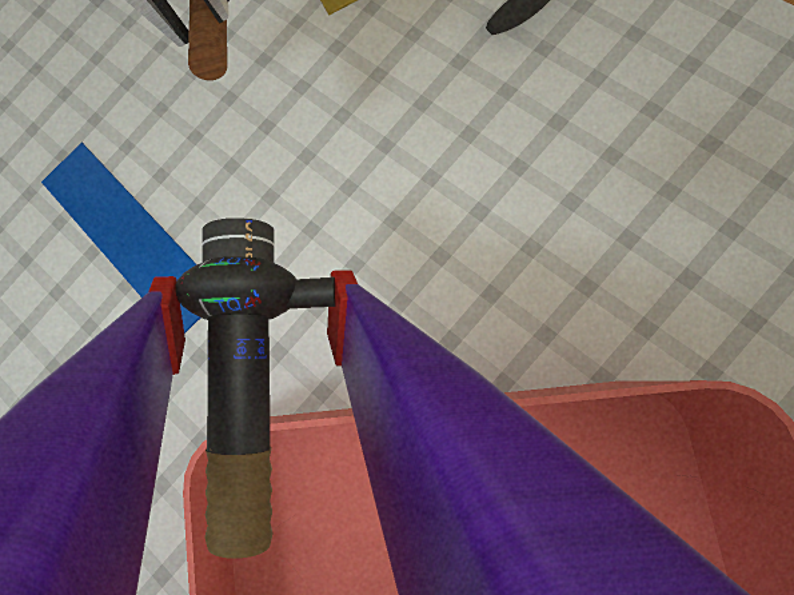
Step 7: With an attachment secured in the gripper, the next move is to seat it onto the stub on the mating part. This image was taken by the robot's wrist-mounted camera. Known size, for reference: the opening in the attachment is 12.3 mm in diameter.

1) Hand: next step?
Tilt the attachment's tail end 11 degrees towards the camera, pivoting on its leading end. Move the attachment 8.3 mm left and 3.8 mm away from the camera. Then slide it straight on.
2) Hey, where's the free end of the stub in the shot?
(207, 65)
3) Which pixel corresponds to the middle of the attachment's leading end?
(238, 229)
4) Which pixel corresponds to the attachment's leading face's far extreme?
(237, 239)
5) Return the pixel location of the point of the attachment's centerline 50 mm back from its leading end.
(238, 425)
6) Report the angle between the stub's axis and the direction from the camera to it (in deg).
43 degrees
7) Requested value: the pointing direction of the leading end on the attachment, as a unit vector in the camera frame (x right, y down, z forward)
[-0.02, -0.99, 0.14]
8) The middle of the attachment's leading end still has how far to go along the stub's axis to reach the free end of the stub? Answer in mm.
58.9 mm
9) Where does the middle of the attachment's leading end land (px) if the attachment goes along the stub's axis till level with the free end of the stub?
(235, 56)
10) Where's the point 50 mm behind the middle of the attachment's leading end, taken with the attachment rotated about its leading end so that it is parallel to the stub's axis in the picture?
(242, 426)
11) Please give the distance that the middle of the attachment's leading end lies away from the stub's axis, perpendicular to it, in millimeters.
9.1 mm
